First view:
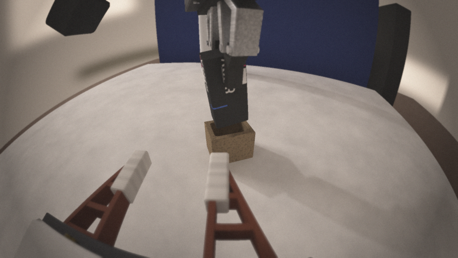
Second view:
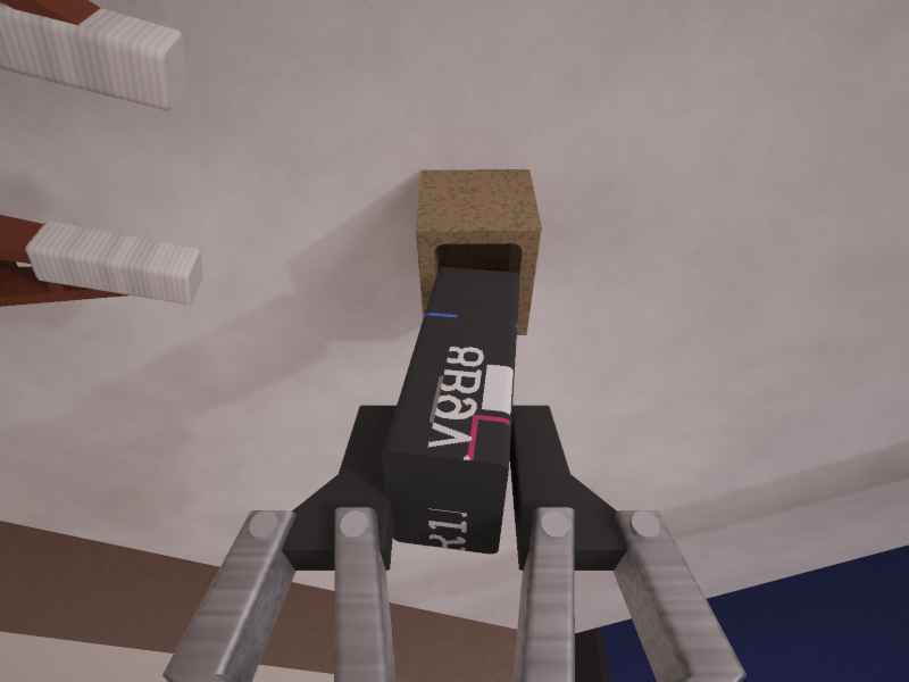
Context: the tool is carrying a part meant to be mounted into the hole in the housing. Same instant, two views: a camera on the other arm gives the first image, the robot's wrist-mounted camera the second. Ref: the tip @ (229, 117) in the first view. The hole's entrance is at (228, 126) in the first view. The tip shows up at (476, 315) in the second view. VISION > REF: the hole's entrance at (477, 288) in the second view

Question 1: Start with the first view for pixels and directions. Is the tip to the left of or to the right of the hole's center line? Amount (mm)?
right, 0.9 mm

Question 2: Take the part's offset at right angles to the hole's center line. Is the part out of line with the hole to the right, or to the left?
right

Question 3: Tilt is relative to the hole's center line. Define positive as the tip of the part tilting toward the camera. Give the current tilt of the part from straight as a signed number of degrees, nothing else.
-10

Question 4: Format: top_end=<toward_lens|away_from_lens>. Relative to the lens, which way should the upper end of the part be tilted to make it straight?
top_end=away_from_lens

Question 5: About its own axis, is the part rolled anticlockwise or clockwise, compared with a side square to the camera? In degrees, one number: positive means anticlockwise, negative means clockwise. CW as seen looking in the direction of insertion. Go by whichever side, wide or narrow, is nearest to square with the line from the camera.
13
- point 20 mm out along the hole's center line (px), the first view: (228, 106)
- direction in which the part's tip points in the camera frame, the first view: [0.10, 0.72, 0.68]
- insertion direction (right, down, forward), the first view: [0.01, 0.83, 0.55]
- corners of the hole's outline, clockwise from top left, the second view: (433, 244), (523, 243), (514, 326), (437, 327)
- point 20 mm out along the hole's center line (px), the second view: (479, 341)
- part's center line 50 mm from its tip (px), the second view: (450, 469)
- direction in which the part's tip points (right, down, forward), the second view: [0.13, -0.63, 0.77]
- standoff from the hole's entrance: 9.9 mm
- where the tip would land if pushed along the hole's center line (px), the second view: (475, 290)
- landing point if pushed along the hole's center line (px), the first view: (229, 126)
